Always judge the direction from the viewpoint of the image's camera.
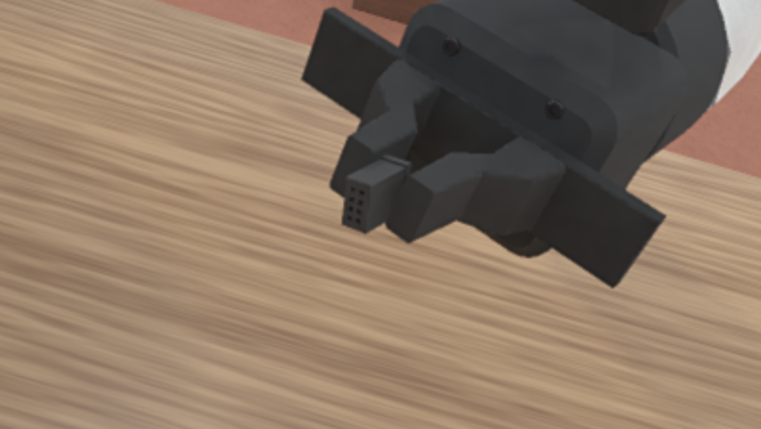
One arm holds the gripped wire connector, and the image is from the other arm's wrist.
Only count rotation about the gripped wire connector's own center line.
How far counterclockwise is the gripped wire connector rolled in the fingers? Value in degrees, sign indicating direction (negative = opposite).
+16

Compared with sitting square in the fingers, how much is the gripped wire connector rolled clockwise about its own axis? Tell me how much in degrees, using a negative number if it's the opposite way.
-16
